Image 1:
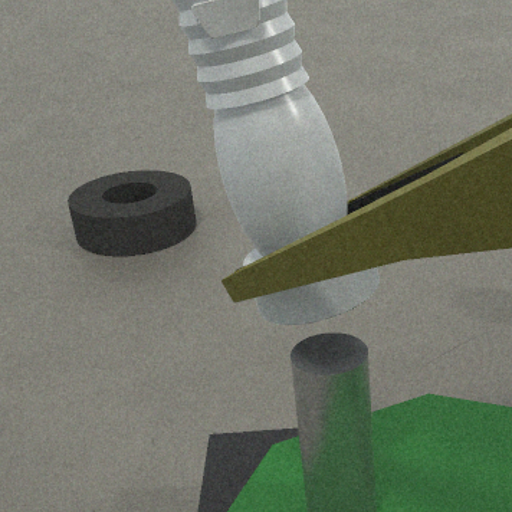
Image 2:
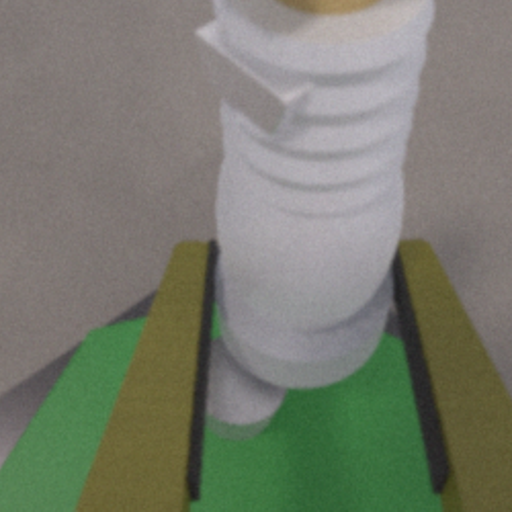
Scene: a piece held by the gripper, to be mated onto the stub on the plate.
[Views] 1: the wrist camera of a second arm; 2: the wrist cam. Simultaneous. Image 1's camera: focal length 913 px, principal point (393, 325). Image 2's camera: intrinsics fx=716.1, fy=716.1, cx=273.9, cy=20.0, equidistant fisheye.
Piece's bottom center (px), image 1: (319, 295)
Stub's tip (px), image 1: (329, 353)
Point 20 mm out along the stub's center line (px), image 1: (320, 246)
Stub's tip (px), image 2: (239, 377)
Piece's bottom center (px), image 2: (301, 313)
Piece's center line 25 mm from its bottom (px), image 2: (309, 208)
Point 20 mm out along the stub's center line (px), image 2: (243, 351)
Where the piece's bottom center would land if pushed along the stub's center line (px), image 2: (297, 321)
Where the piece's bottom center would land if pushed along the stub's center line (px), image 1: (321, 319)
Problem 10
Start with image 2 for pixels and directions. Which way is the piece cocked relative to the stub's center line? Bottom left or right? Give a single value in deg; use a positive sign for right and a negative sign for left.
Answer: +3
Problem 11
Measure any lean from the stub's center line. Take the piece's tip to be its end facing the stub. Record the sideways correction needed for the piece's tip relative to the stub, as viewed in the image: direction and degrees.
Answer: Left, 3°
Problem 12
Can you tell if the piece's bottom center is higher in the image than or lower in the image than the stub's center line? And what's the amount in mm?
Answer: Higher, 8.2 mm
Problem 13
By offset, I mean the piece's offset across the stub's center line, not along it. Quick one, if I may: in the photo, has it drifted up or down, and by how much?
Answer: Up, 8.2 mm
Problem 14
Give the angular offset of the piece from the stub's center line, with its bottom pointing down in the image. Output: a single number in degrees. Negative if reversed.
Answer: +12
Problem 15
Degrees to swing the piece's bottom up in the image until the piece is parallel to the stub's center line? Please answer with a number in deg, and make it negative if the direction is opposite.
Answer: +12
